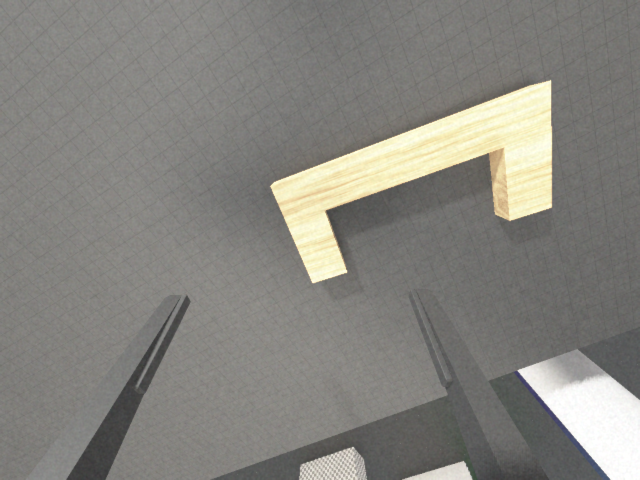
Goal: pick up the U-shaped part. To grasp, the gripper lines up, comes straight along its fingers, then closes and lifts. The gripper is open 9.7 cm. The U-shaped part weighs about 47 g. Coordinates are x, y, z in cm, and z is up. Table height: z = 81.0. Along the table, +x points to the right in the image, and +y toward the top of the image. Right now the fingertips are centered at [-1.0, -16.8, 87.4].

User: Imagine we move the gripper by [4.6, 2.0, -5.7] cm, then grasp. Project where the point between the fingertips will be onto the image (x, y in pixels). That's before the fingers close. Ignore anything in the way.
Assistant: [377, 213]

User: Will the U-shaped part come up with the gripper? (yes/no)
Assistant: no

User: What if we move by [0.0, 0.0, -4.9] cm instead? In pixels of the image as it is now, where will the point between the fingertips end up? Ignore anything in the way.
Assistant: [304, 249]

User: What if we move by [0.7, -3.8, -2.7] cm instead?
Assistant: [316, 321]

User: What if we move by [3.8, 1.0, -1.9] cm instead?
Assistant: [377, 254]

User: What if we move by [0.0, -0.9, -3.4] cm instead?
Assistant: [303, 273]

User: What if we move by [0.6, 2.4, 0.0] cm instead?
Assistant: [312, 245]

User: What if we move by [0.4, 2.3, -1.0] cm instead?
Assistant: [308, 237]

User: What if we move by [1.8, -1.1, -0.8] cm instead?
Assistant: [338, 303]
